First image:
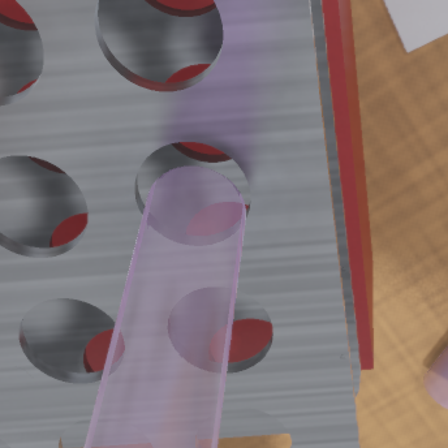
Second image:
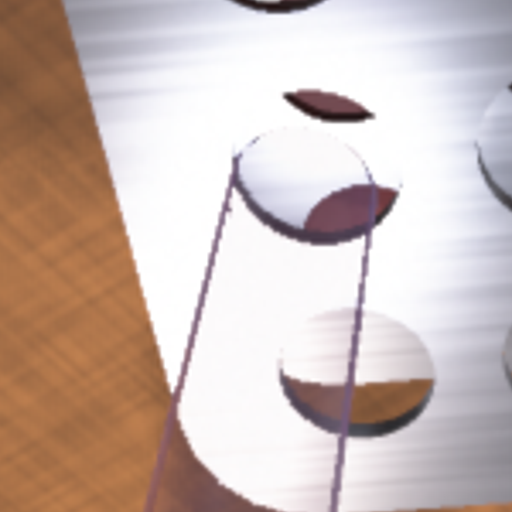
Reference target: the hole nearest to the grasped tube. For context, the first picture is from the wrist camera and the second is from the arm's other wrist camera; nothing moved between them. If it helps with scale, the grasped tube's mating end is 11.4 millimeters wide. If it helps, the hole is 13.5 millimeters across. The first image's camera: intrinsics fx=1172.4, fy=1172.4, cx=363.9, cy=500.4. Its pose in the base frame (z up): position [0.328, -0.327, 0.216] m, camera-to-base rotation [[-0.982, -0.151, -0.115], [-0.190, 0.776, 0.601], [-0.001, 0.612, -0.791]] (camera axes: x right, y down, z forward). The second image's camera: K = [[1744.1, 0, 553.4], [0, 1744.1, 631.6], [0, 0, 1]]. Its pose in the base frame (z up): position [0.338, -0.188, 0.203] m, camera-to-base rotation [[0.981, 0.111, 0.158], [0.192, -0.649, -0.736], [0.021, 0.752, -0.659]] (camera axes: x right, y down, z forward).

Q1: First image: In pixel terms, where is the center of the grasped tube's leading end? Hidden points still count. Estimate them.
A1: (197, 207)

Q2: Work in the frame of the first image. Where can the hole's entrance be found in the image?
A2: (192, 195)

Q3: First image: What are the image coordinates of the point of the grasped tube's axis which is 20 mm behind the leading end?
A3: (178, 305)

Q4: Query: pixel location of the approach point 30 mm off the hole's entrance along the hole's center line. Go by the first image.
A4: (162, 349)

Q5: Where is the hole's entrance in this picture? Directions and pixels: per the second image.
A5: (317, 169)

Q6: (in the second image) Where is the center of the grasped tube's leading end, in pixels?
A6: (303, 188)

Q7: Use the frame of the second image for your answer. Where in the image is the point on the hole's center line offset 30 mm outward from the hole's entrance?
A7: (276, 393)

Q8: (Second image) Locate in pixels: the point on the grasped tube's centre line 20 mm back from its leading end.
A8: (276, 334)

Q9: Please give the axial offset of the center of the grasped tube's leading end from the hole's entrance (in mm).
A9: 2.8

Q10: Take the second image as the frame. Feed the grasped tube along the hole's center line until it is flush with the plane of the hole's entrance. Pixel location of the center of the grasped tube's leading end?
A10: (307, 170)

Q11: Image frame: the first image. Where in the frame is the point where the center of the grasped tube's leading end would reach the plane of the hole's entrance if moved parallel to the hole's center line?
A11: (199, 195)

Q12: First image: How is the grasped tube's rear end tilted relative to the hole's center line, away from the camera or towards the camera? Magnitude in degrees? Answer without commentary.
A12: 0°

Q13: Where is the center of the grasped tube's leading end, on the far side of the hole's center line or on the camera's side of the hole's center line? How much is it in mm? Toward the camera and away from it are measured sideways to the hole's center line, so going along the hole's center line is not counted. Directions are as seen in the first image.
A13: 0.2 mm to the camera's side

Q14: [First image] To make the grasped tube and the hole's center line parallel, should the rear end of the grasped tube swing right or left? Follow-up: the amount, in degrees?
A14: 0°
